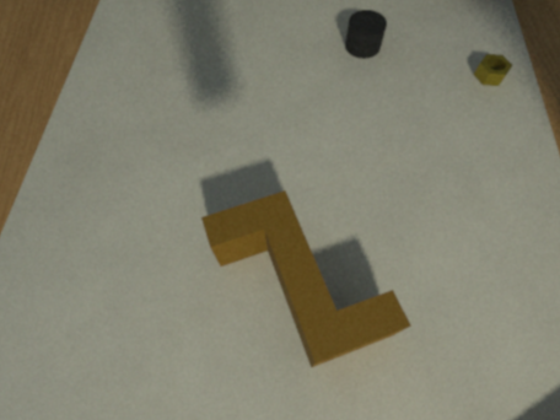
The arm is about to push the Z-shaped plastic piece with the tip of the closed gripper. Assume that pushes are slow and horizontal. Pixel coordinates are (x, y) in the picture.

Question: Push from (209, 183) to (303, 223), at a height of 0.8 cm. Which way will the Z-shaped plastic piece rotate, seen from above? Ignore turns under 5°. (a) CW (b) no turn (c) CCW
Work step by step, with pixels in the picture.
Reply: In the picture, it goes mostly right.
The center of mass is at (298, 277).
The push's line passes above the center of mass.
Pushing right, above the center of mass, turns it clockwise.
Answer: a
